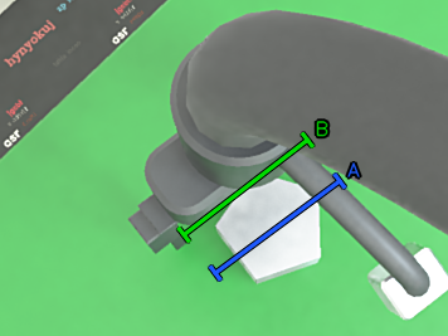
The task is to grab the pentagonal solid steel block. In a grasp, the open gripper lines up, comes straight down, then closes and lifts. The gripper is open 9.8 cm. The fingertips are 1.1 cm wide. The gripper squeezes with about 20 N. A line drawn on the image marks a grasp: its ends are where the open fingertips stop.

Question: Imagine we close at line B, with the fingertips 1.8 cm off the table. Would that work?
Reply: No
